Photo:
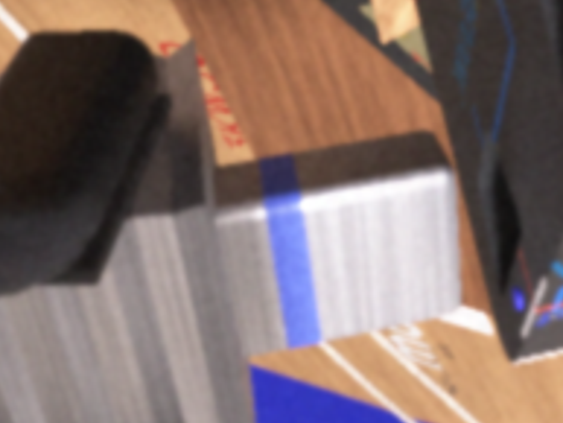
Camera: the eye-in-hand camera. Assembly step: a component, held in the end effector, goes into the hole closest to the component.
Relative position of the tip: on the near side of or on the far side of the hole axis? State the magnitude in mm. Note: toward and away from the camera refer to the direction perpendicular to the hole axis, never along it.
Far side, 3.6 mm
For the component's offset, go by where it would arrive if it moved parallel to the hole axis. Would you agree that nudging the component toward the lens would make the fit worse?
No
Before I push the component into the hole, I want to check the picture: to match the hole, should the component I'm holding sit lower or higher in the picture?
lower
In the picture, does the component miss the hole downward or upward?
It misses upward in the picture.
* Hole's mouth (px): (496,210)
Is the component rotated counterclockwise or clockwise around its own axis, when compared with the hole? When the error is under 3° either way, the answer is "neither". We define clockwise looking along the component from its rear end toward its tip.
Counterclockwise
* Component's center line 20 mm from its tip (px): (238,248)
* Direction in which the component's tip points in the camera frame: [0.97, -0.15, 0.20]
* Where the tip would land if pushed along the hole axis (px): (488,200)
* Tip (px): (445,208)
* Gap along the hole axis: 4.3 mm
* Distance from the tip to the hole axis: 3.8 mm
